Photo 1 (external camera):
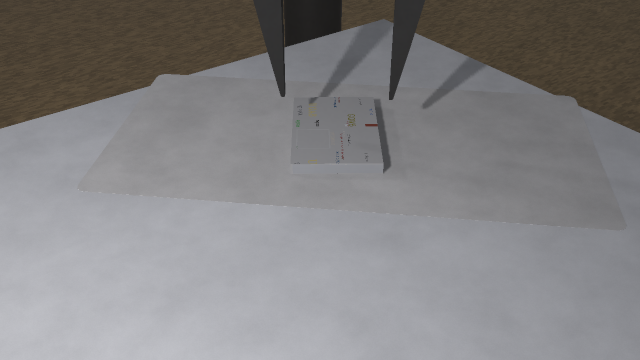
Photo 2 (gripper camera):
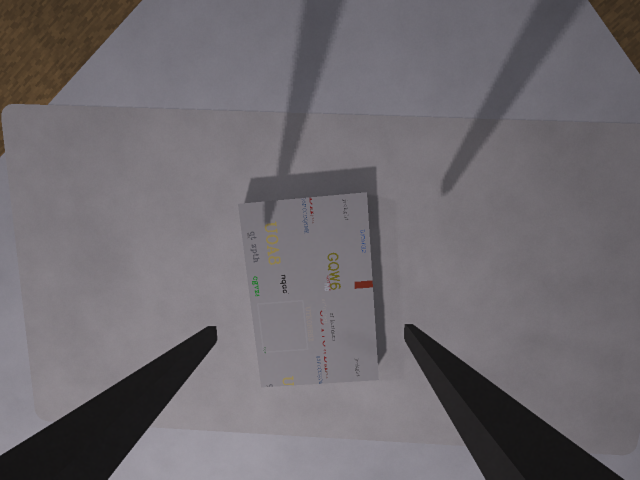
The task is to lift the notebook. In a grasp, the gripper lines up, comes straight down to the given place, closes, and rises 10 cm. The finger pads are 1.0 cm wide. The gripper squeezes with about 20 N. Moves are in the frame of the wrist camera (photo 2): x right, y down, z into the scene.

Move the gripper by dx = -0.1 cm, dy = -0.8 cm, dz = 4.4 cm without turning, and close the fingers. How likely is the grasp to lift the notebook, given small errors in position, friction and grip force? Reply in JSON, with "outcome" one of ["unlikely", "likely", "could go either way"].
{"outcome": "likely"}

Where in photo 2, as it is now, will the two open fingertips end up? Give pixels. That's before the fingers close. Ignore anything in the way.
(242, 298) and (381, 296)

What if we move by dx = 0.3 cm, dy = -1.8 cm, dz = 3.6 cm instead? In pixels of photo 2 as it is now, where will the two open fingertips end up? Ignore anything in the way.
(243, 286) and (389, 284)

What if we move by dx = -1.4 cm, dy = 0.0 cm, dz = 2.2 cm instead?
(210, 319) and (369, 317)

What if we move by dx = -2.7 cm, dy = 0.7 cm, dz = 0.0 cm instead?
(167, 345) and (353, 343)

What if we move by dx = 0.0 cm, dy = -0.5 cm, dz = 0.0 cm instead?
(217, 324) and (404, 322)
